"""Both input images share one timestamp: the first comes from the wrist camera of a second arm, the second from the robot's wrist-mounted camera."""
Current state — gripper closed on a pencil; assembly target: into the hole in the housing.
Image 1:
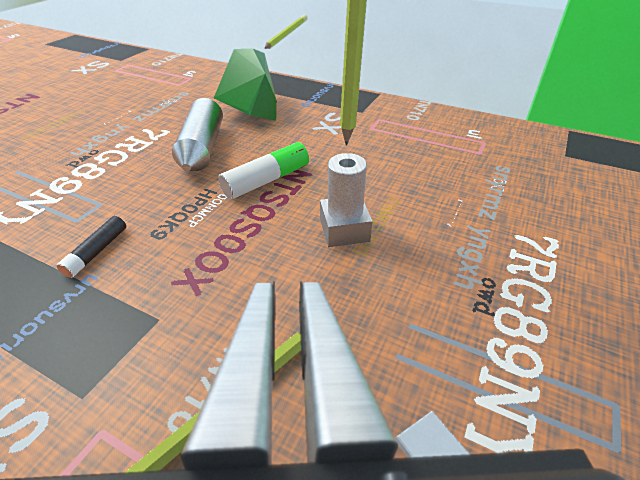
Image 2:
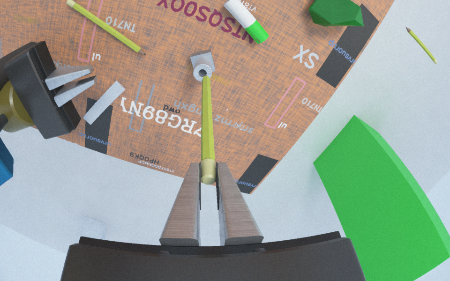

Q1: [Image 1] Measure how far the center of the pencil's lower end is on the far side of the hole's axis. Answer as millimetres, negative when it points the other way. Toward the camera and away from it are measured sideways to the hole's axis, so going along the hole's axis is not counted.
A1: 4
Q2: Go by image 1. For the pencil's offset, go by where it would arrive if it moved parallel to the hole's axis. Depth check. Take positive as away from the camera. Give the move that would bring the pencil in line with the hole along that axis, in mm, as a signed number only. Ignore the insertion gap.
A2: -4
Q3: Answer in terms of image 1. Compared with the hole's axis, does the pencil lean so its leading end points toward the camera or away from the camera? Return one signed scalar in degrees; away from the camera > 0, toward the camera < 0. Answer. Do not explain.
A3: 0
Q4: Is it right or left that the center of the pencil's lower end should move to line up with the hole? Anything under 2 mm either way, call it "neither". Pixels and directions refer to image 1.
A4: neither
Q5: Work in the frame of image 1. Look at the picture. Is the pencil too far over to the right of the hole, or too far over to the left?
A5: left
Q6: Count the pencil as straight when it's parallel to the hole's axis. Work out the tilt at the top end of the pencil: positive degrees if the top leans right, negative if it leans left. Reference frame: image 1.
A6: +2°
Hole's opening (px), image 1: (347, 163)
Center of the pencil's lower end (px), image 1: (346, 144)
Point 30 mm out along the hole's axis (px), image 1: (349, 110)
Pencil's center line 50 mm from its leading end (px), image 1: (353, 45)
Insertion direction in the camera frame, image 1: [0.01, 0.74, 0.68]
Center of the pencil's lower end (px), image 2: (206, 75)
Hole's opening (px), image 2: (202, 73)
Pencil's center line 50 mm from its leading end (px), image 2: (206, 97)
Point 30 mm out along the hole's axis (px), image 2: (201, 83)
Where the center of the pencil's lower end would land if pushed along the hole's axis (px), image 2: (206, 72)
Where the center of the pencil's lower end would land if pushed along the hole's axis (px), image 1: (345, 159)
